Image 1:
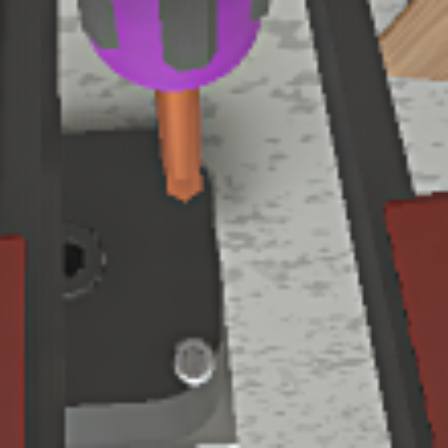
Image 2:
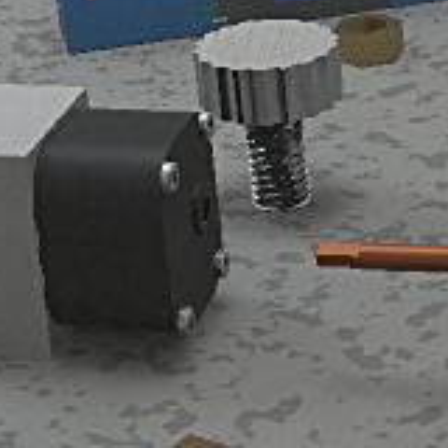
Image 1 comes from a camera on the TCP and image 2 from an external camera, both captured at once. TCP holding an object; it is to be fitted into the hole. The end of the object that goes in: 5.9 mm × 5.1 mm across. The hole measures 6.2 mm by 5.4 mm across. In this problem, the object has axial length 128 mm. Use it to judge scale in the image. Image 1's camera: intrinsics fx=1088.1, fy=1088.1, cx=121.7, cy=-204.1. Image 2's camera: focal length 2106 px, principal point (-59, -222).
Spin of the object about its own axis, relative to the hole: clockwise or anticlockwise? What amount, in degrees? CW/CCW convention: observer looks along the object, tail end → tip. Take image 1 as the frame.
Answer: Hard to tell from this view: probably between 23 degrees clockwise and 6 degrees anticlockwise. I'd look again from closer, or from another side.
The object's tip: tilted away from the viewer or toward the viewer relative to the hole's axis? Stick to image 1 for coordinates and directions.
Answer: away
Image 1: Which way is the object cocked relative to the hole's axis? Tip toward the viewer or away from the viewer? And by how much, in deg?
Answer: 2 degrees away
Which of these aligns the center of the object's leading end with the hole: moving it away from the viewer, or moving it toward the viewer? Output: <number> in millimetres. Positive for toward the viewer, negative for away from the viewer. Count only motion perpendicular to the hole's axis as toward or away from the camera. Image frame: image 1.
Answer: -5.3
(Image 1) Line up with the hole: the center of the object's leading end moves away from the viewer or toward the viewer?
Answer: away
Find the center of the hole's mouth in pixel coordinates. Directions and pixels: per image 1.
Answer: (68, 257)
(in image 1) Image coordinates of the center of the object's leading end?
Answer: (183, 183)
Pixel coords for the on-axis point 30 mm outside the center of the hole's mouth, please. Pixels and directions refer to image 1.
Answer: (44, 192)
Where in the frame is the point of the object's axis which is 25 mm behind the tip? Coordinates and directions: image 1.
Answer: (179, 117)
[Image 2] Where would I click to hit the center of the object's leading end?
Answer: (318, 255)
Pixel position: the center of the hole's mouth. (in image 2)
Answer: (206, 209)
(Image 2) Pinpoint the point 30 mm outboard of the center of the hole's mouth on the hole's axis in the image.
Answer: (330, 216)
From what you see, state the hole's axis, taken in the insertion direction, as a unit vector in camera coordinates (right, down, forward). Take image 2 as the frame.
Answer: [-0.91, 0.03, 0.41]
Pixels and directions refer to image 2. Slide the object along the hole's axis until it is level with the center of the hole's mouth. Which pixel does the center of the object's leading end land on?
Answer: (179, 246)
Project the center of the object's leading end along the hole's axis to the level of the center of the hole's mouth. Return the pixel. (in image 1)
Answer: (191, 255)
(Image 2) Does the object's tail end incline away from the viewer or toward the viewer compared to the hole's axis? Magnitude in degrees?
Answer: 2 degrees toward
